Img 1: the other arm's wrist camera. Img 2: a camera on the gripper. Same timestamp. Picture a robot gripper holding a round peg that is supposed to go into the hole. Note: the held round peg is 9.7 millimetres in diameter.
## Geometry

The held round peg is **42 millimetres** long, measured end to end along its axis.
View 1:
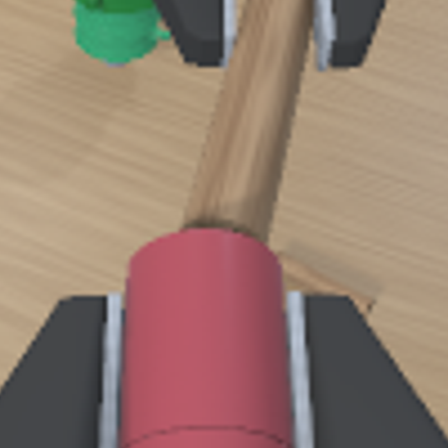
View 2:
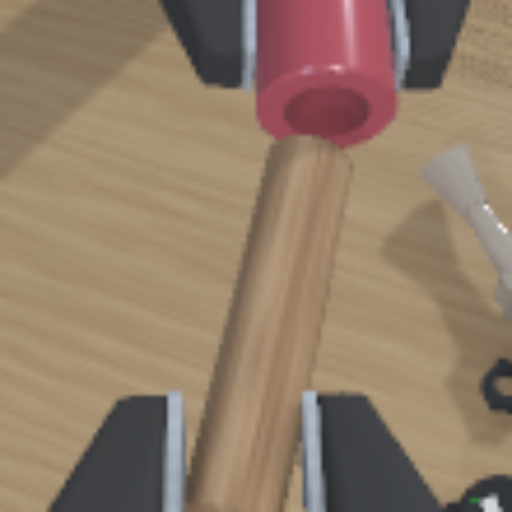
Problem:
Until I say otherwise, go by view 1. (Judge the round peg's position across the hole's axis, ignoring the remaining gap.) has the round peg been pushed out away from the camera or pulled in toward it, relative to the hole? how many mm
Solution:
pushed out away from the camera, 2.3 mm
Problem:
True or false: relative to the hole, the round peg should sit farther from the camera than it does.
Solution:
False
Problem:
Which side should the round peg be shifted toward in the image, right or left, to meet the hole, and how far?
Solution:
Left, 1.8 mm
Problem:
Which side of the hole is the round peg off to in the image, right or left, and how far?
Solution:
Right, 1.8 mm
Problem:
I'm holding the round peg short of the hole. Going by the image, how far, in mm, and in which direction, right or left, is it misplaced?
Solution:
1.8 mm, right
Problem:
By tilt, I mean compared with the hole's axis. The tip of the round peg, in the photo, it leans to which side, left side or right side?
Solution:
left
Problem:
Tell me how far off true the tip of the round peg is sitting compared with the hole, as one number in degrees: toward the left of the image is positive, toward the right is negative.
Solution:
12.5°
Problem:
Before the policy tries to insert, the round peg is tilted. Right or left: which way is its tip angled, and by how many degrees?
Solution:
Left, 12.5 degrees
